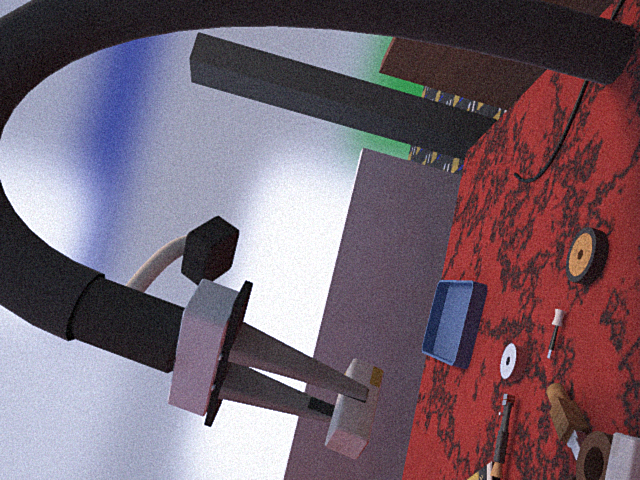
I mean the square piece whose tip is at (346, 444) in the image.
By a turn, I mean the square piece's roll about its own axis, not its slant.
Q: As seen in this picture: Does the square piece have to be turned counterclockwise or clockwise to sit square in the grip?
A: Counterclockwise
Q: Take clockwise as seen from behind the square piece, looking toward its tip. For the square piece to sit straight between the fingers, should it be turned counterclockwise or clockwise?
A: Clockwise
